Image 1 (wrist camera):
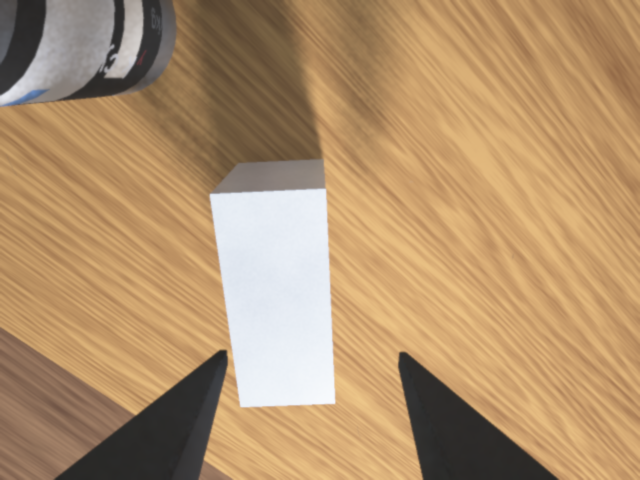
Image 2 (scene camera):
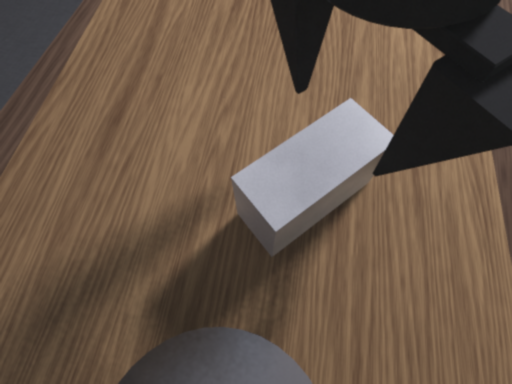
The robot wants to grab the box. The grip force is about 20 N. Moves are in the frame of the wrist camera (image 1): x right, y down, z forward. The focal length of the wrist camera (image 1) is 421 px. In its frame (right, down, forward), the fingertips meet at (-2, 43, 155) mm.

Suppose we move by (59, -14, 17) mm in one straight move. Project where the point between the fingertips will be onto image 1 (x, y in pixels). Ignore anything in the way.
(458, 311)

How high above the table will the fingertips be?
19 mm

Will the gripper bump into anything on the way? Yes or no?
Yes

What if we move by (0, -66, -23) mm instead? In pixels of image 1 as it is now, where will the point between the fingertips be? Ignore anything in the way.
(312, 168)

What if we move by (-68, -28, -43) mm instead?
(53, 295)

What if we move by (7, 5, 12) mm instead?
(332, 361)
